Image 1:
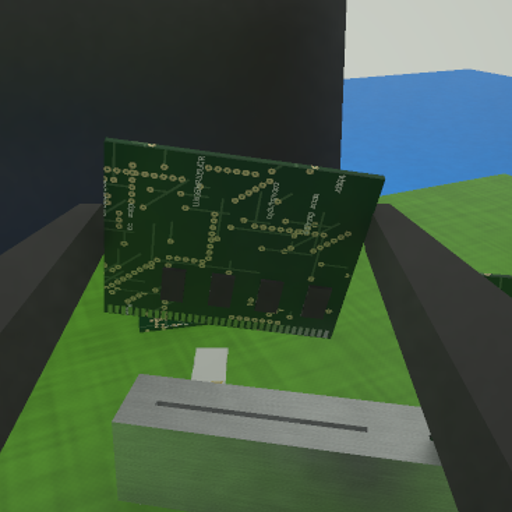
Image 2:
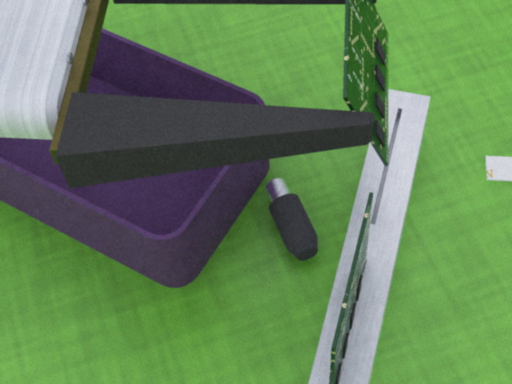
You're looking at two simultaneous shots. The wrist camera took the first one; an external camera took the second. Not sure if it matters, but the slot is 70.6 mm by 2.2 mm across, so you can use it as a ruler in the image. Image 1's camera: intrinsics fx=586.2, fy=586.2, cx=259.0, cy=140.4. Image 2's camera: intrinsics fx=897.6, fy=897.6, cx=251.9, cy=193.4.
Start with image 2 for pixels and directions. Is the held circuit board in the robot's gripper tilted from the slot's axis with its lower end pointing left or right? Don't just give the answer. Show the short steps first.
Lower end at (386, 98)
50 mm back along its center line: (356, 40)
If it were straight, that would be at (395, 23)
The difference has a component of 36.8 px left
At about 2.41 px/mm, that's 36.8 / 2.41 = 15.3 mm
Its rear end leans asin(15.3 / 50) = 18° that way, so its lower end points right
So: Right
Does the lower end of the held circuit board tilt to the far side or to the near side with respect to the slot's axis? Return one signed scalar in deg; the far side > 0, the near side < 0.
+11
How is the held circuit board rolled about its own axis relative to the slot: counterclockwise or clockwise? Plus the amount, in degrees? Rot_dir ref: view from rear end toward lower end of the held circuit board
10° counterclockwise
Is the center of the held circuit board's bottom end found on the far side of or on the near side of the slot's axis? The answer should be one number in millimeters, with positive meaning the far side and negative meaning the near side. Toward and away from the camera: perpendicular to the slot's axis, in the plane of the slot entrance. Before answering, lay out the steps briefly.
Image 2: lower end at (386, 98), slot at (387, 163)
Image 1: lower end at (218, 324), slot at (258, 415)
Let g be the gap along the axis, d the offset away from image 2's camera, and s the offset to the right in image 2
s ≈ -3.9 mm
In image 2 it looks 30.2 mm out along the axis: 0.57 g + 0.82 d + 0.01 s = 30.2
In image 1 it looks 25.6 mm out along the axis: 0.76 g + 0.05 d + 0.65 s = 25.6
Solving: g = 36.3 mm, d = 11.7 mm
So: +11.7
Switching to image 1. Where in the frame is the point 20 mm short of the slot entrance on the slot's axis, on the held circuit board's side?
(258, 363)
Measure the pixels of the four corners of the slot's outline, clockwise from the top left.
(158, 401), (364, 426), (364, 432), (156, 405)
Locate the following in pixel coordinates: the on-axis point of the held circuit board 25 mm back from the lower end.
(228, 267)
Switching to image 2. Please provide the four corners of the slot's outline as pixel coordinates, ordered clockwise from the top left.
(397, 109), (402, 110), (375, 223), (370, 222)
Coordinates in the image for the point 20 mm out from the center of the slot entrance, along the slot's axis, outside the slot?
(390, 140)
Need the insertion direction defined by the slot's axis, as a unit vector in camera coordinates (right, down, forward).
[0.05, 0.54, 0.84]
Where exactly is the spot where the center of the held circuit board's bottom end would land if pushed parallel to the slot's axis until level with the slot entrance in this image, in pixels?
(381, 143)
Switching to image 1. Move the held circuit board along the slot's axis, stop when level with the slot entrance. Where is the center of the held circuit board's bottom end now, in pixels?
(220, 422)
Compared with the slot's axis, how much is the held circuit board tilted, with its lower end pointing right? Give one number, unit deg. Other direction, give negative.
-8
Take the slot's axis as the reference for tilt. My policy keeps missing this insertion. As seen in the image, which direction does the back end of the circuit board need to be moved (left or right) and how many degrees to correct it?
Left, 8 degrees
